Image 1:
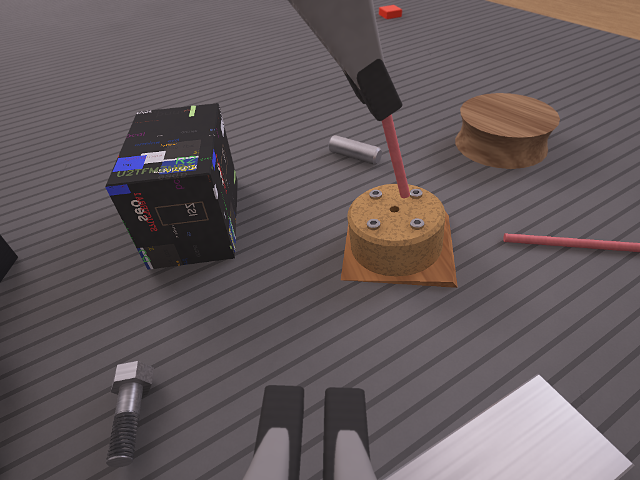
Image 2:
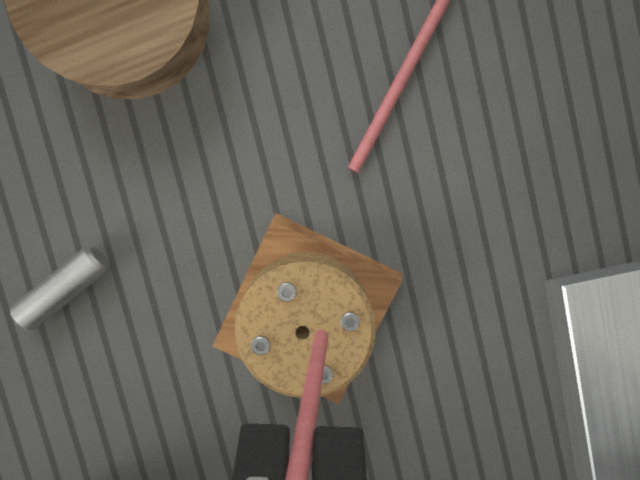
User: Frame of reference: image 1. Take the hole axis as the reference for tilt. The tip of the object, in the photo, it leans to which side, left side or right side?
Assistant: right

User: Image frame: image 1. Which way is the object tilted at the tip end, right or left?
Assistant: Right

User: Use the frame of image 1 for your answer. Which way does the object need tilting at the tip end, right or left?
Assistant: Left

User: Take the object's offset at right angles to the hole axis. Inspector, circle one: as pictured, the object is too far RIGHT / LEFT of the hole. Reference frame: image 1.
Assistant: Right

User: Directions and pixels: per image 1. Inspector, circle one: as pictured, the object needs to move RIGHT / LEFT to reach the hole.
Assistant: Left

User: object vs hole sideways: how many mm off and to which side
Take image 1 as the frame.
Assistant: 4.7 mm, right

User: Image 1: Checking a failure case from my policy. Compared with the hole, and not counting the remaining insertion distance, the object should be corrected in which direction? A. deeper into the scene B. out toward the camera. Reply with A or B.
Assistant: A

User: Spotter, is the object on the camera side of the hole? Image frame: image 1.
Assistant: Yes
